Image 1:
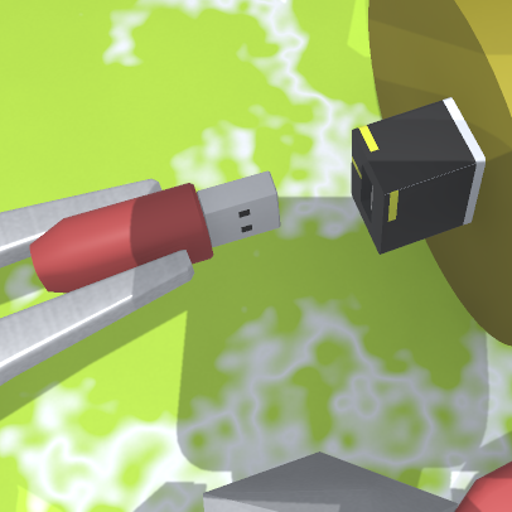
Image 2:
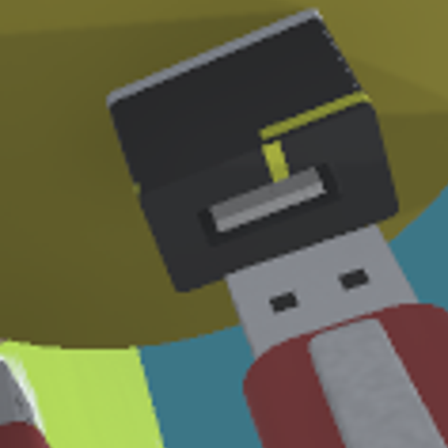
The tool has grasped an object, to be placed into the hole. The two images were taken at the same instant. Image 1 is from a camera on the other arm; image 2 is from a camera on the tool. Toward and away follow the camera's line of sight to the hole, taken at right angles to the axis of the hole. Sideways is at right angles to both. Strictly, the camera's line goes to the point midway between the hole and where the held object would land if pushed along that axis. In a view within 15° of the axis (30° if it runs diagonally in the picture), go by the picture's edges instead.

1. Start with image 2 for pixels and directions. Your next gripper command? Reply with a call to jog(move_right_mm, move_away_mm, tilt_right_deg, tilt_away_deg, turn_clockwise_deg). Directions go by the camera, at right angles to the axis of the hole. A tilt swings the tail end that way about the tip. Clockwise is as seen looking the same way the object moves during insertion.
jog(-0.5, 4.4, 0, 2, -2)
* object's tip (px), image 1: x=275, y=199
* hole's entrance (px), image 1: x=366, y=194
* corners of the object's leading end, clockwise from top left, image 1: x=269, y=169, x=277, y=193, x=281, y=227, x=273, y=205
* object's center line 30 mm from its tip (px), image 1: x=92, y=252
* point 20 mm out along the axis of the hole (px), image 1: x=250, y=234
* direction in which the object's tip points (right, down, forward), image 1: [0.94, -0.28, 0.17]
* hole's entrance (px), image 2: x=269, y=205
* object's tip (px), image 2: x=304, y=268
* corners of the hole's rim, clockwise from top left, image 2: x=196, y=212, x=332, y=160, x=343, y=198, x=209, y=248
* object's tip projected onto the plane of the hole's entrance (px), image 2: x=259, y=168
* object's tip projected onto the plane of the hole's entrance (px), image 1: x=356, y=172
